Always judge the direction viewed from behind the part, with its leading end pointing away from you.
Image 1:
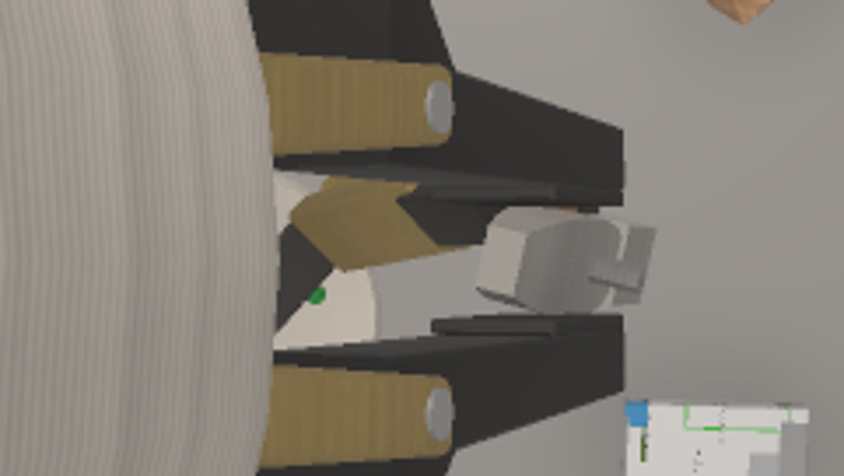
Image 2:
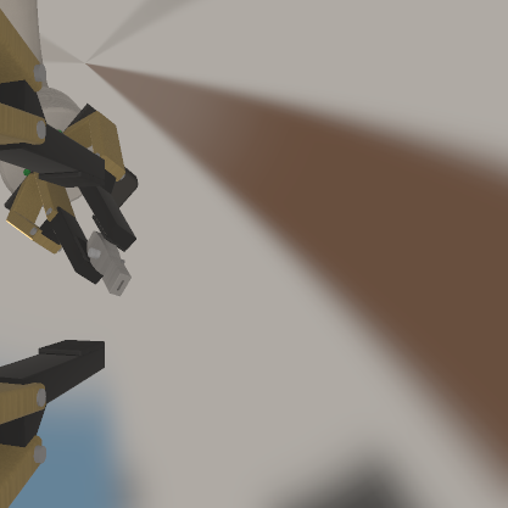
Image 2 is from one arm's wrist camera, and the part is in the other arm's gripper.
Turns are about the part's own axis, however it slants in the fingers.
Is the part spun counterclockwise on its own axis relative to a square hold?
No
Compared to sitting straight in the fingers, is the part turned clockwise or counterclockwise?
Clockwise
